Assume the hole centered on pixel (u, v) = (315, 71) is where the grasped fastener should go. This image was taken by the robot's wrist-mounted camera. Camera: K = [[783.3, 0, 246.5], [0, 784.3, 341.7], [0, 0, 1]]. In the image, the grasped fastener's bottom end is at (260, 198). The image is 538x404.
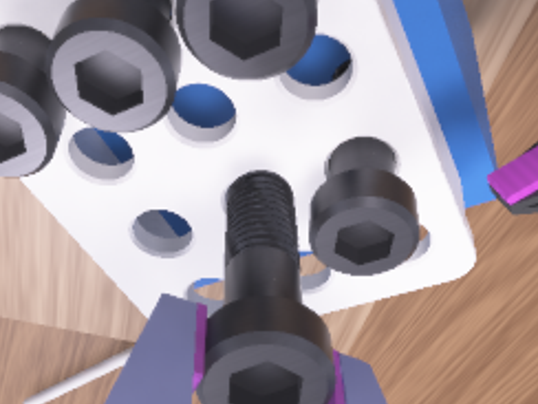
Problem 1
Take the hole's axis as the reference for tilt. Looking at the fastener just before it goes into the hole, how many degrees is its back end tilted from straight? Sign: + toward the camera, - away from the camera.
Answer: +10°

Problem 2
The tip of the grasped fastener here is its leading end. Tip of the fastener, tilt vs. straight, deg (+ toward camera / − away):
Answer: -10°

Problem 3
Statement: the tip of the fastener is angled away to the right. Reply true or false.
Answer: false

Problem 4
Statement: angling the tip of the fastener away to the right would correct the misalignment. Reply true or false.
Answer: true

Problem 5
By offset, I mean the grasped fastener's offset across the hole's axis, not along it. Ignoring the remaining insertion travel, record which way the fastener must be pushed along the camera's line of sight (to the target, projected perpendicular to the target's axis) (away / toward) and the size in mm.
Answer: Toward, 24.0 mm

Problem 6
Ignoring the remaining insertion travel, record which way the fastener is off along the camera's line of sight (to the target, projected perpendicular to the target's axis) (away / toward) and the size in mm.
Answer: Away, 24.0 mm

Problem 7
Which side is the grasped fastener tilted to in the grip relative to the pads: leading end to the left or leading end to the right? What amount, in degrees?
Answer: 0°
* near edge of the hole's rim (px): (318, 36)
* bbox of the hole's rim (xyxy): [277, 36, 353, 103]
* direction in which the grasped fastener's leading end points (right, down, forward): [0.00, -0.67, 0.74]
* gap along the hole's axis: 15.0 mm
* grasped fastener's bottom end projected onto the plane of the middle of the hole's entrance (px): (264, 156)
